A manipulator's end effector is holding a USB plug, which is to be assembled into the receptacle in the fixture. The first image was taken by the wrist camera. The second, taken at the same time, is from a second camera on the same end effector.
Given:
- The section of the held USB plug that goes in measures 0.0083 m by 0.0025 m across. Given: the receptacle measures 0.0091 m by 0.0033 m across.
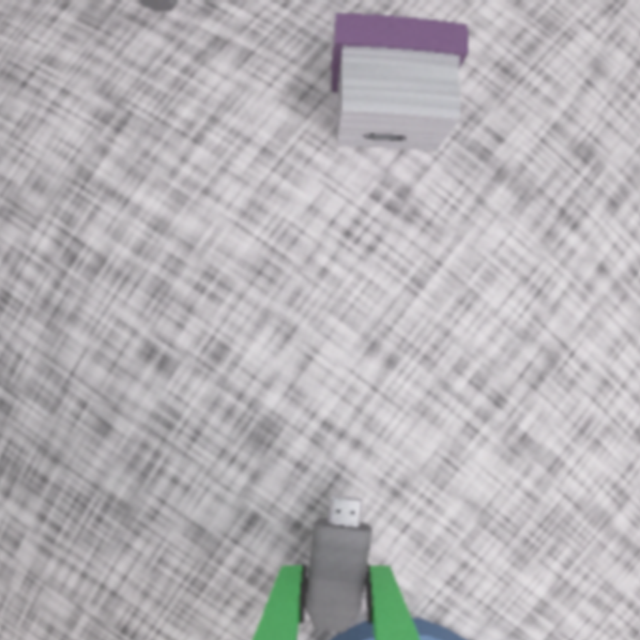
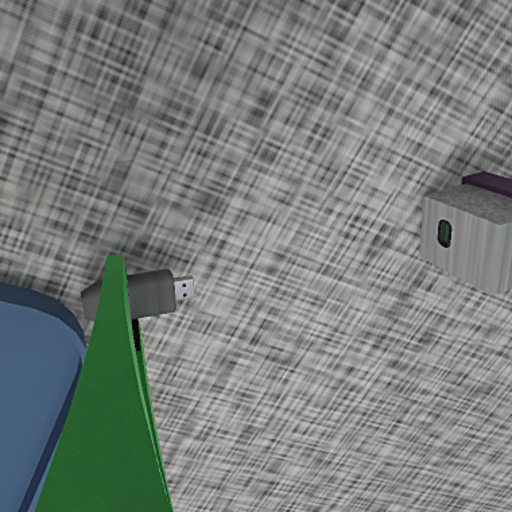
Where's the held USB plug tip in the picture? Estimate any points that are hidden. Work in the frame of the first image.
[347, 497]
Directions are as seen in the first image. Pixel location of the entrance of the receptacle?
[385, 137]
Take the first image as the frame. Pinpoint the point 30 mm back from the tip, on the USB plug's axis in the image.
[333, 604]
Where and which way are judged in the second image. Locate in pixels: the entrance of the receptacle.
[444, 233]
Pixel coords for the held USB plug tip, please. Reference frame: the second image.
[193, 286]
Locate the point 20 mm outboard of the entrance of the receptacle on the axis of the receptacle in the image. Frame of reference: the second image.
[390, 248]
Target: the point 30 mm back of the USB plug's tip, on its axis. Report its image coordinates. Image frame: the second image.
[103, 301]
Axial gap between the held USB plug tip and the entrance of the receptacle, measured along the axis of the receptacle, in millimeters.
90 mm
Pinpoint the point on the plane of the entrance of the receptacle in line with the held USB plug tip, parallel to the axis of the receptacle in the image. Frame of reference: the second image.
[449, 215]
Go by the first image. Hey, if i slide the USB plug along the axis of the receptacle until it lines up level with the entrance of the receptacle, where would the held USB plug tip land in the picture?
[353, 133]
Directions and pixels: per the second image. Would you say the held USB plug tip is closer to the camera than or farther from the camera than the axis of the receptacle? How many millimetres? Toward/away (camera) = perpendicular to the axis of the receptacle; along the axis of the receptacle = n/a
closer, 6 mm
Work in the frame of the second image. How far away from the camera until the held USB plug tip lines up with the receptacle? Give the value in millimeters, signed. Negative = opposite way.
6
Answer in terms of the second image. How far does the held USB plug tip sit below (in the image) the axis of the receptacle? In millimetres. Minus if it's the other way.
-5
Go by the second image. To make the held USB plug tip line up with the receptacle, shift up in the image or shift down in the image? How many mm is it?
down, 5 mm
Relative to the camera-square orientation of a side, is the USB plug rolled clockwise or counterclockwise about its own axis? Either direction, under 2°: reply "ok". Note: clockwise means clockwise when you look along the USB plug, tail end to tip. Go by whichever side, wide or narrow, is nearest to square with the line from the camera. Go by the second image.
clockwise
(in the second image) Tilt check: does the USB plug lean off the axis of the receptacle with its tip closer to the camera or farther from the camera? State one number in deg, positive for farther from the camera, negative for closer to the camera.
3
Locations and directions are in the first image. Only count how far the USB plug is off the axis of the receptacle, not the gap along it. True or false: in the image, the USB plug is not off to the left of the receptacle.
False
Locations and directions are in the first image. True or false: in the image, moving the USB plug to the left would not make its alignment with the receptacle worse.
False
